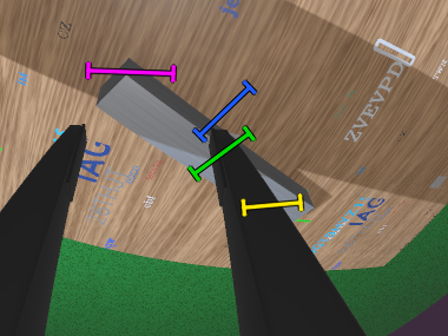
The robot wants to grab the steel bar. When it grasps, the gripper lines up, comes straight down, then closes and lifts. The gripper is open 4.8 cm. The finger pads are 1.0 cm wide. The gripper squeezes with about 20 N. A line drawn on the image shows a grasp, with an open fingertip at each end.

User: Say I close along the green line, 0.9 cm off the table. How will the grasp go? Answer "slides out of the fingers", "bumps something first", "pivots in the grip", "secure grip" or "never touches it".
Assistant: secure grip
